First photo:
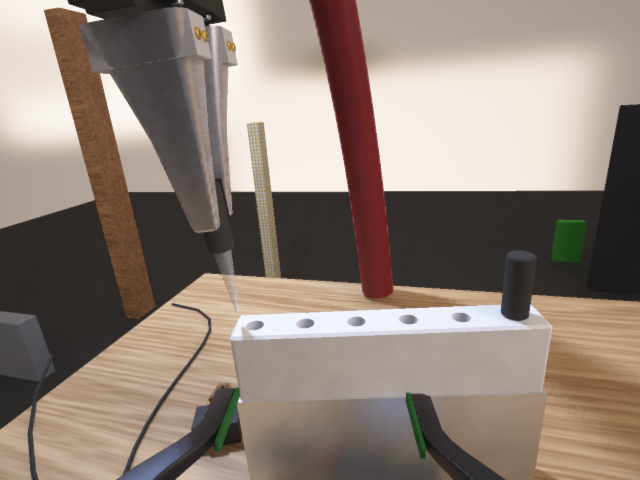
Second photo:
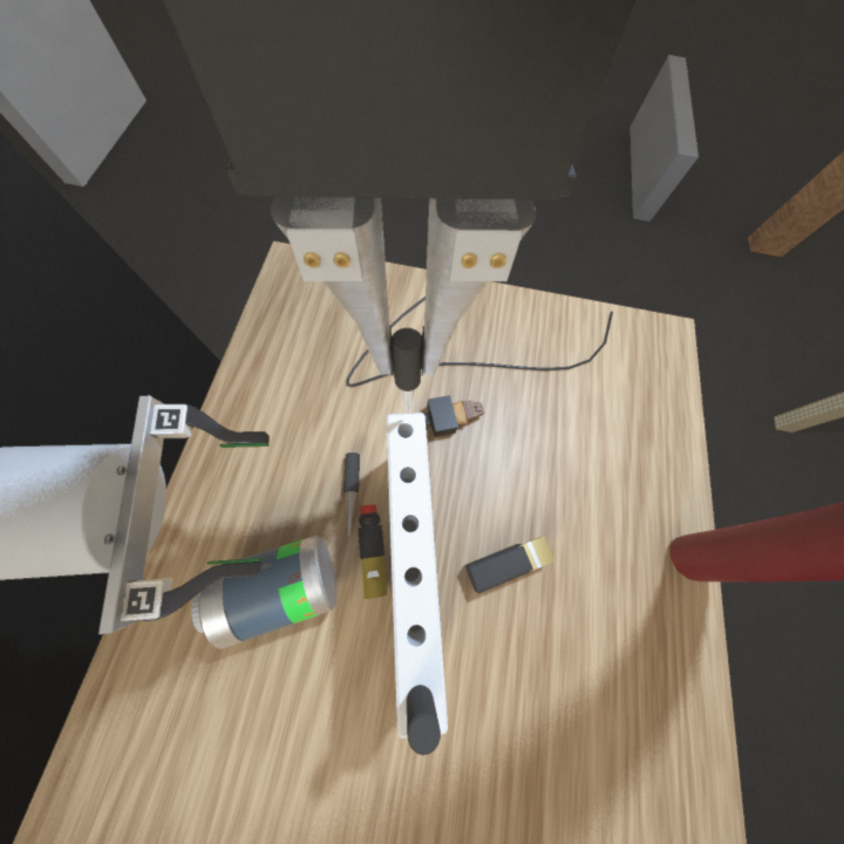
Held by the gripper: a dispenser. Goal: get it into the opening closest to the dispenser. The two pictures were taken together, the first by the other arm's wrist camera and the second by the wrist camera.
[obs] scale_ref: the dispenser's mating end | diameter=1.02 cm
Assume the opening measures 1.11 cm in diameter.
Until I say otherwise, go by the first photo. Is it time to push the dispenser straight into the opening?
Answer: No. Swing the dispenser's upper end 4° to the right, pivoting on its tip. Shift the dispenser 9 mm to the right and 5 mm toward the viewer. Then guide it straight in.
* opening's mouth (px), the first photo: [254, 325]
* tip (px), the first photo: [237, 311]
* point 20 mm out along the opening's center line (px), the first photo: [250, 296]
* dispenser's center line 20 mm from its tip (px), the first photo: [229, 282]
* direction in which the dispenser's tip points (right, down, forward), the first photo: [0.14, 0.93, 0.35]
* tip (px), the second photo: [408, 412]
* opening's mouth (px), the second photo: [405, 430]
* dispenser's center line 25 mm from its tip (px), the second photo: [407, 394]
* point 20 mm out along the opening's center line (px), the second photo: [405, 420]
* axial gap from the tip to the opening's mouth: 9 mm
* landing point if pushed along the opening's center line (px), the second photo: [407, 416]
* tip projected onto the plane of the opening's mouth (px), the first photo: [239, 324]
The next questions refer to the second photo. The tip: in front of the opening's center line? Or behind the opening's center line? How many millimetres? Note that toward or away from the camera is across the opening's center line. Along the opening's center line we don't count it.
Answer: 10 mm behind
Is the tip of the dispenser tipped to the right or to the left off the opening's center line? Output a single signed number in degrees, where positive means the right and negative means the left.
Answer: 1
